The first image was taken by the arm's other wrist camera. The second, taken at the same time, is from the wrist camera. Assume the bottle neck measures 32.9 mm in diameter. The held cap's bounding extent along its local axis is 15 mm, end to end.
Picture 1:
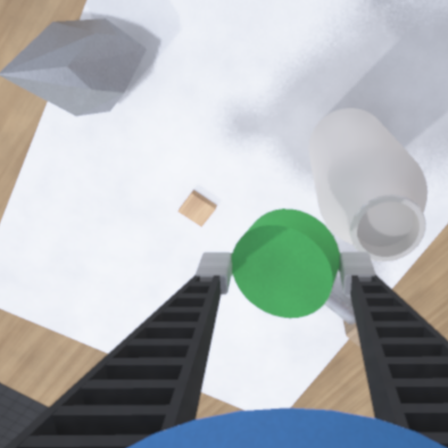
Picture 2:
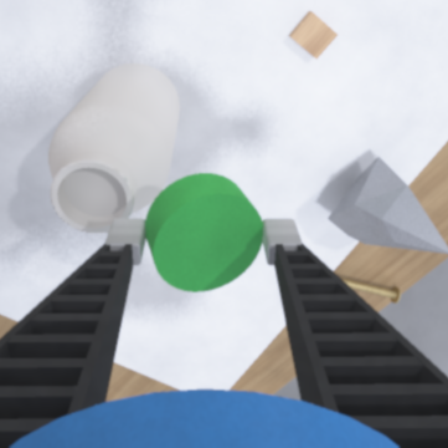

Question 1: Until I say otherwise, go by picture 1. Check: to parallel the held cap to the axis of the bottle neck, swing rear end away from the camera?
yes

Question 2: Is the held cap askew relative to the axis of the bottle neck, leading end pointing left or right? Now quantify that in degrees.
right, 16 deg

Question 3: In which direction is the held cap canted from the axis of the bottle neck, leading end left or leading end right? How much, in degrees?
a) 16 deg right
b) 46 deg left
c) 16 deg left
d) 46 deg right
a

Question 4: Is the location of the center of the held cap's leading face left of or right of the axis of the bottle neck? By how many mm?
left, 40.4 mm

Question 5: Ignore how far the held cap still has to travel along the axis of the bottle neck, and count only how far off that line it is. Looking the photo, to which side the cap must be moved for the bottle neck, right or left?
Right
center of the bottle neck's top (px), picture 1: (388, 230)
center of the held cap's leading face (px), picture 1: (292, 253)
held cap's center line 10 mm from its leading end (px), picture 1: (284, 266)
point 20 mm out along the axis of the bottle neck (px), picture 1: (400, 255)
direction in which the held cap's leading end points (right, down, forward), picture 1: [0.28, -0.34, 0.90]
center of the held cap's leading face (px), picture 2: (197, 220)
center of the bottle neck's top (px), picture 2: (92, 198)
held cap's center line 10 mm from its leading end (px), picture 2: (205, 236)
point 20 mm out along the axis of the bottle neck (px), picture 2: (78, 226)
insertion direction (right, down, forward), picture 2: [-0.02, -0.39, 0.92]
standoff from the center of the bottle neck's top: 17.3 mm
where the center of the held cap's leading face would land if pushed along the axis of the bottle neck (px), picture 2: (198, 197)
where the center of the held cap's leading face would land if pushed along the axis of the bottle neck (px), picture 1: (291, 231)
